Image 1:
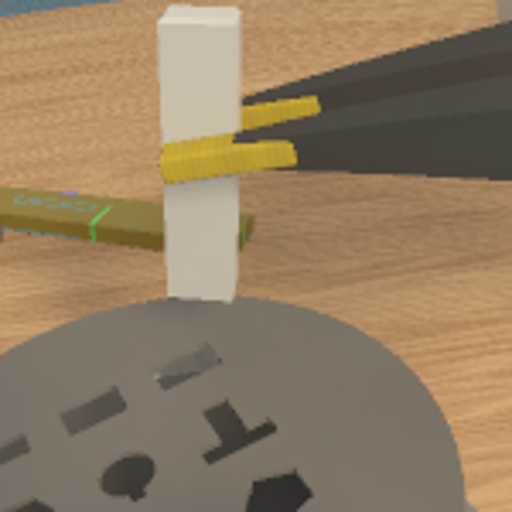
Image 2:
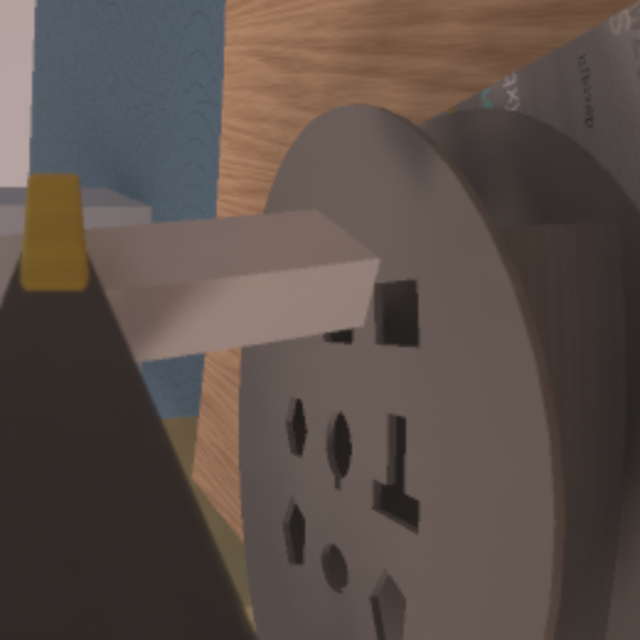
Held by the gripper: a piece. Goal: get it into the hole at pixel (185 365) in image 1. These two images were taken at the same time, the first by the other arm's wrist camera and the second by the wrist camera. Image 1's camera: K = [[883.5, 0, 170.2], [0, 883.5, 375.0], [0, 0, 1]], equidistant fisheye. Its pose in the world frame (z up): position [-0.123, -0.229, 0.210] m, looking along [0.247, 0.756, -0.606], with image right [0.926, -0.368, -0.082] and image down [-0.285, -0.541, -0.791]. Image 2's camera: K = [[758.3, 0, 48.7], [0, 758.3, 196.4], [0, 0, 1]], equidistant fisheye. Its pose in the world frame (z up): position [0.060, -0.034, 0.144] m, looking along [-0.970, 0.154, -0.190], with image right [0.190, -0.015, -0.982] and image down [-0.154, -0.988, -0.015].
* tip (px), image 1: (202, 290)
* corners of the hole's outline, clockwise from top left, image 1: (148, 368), (206, 341), (223, 363), (163, 391)
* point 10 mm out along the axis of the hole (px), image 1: (177, 339)
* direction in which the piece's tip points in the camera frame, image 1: [0.03, 0.75, 0.66]
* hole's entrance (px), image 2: (395, 313)
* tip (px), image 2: (345, 264)
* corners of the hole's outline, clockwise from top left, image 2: (373, 283), (417, 278), (419, 347), (375, 344)
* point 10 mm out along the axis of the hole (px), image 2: (346, 316)
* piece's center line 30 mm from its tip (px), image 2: (178, 285)
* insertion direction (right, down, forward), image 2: [1.00, -0.01, 0.01]
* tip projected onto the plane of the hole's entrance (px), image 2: (427, 261)
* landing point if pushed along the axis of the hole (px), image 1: (214, 331)
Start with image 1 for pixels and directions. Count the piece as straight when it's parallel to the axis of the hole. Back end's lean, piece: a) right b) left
a
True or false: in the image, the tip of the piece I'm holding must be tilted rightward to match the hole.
True
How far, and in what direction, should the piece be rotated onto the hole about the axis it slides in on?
31.6 degrees counterclockwise
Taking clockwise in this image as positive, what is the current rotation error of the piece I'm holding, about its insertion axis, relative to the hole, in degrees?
+31.6°
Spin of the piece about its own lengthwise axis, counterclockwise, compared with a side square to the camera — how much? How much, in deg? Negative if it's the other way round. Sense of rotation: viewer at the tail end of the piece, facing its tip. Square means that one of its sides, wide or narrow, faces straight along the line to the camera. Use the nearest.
-7.8
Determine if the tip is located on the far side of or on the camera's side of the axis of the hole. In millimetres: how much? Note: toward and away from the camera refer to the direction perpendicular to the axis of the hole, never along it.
far side, 11 mm
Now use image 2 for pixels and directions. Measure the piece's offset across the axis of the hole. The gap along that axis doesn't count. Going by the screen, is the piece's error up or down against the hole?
The error is up on the screen.
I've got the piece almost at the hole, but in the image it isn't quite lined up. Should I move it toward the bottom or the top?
bottom
